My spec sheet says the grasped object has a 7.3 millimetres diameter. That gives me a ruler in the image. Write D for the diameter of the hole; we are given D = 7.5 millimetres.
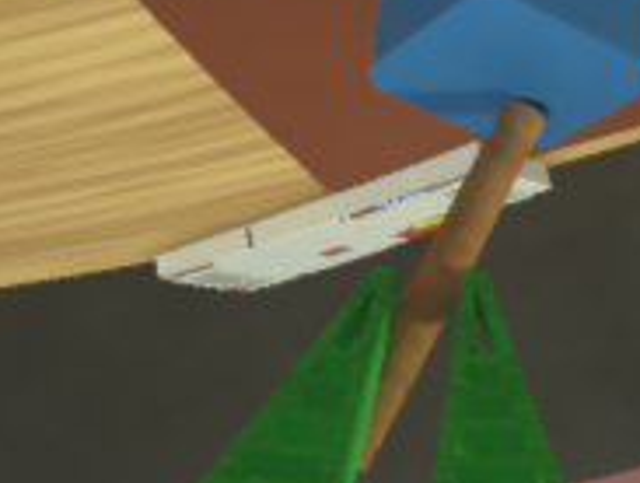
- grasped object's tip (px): [523, 114]
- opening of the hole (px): [523, 113]
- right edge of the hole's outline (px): [545, 113]
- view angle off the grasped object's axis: 61°
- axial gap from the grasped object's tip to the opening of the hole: 2.8 mm
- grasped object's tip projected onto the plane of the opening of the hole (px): [523, 100]
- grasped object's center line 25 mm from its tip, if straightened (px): [521, 249]
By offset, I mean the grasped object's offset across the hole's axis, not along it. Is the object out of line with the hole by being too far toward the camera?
Yes
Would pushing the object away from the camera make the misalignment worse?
No
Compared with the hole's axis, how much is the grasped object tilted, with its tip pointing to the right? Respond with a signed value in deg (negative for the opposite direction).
22
